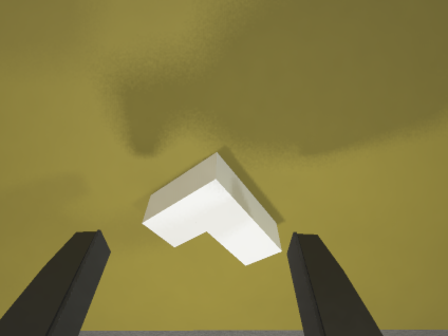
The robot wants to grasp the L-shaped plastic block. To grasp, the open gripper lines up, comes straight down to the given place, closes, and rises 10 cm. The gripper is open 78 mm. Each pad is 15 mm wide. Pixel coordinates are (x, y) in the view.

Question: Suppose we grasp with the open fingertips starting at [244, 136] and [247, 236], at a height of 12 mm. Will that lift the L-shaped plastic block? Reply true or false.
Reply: false
